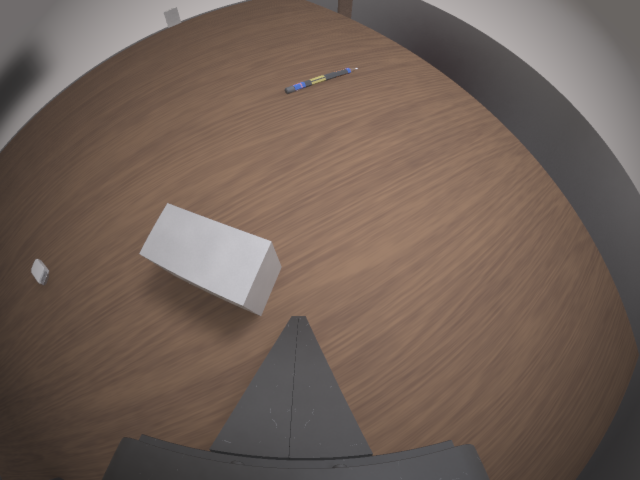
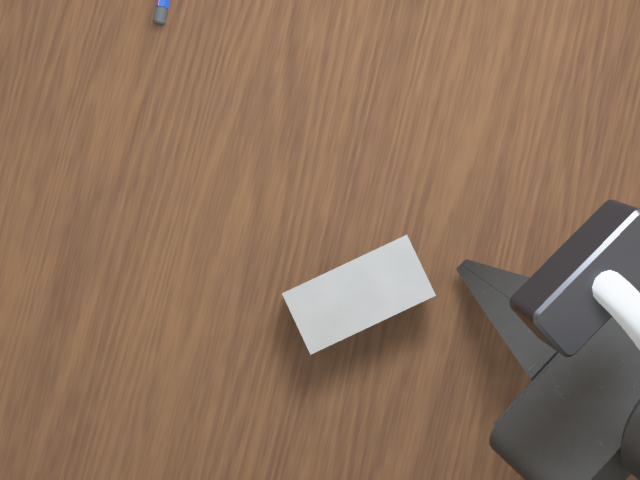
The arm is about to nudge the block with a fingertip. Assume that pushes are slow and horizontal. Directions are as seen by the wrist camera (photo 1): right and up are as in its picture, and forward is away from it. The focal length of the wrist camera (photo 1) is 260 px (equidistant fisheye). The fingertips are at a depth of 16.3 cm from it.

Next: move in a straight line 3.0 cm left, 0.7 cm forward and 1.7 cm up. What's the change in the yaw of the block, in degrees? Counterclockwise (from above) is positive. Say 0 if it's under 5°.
0
